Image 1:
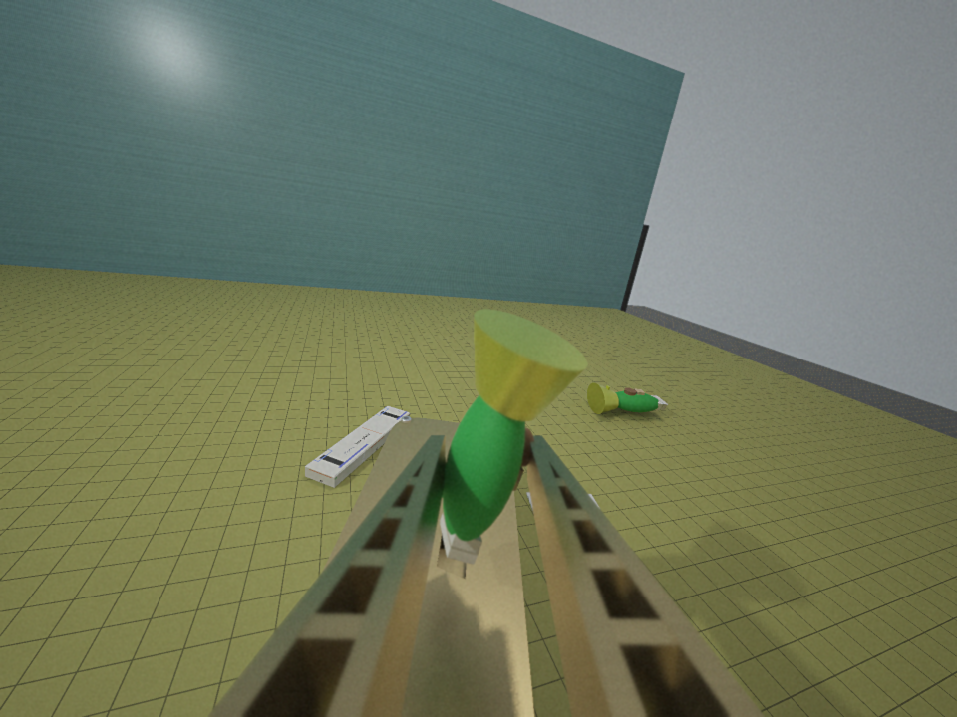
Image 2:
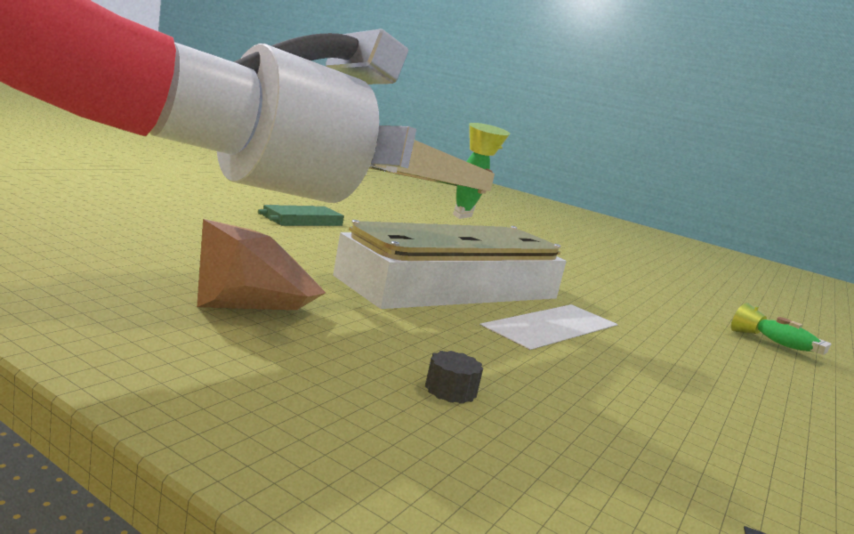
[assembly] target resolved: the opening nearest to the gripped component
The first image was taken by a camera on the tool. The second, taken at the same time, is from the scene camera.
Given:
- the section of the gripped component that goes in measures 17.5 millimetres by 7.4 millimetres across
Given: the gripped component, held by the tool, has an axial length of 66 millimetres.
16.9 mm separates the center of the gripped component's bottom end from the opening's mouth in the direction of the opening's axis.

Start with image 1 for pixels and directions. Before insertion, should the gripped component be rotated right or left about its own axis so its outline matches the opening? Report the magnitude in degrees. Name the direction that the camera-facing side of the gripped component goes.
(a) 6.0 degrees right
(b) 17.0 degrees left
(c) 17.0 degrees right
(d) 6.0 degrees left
b
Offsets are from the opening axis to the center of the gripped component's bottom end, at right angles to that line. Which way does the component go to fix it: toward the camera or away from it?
Away from the camera, 11.7 mm.
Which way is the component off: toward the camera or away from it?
Toward the camera, 11.7 mm.
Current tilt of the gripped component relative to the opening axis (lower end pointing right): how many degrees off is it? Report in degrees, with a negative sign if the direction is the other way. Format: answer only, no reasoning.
-8.4
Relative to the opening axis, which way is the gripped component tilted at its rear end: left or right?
right
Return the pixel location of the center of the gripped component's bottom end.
[454, 539]
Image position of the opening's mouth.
[453, 550]
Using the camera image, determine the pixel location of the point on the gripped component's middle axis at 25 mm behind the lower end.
[478, 472]
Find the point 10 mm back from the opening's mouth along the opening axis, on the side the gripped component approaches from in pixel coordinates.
[456, 527]
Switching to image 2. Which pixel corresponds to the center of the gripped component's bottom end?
[461, 216]
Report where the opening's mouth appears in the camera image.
[468, 238]
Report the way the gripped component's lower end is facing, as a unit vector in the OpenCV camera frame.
[-0.28, 0.89, 0.37]
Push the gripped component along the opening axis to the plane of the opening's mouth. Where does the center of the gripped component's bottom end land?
[456, 238]
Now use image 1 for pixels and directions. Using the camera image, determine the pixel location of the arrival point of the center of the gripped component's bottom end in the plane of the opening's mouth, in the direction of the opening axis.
[448, 581]
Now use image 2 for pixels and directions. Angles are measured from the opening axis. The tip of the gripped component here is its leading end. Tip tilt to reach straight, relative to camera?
6.2° toward the camera.
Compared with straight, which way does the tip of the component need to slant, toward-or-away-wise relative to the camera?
Toward the camera
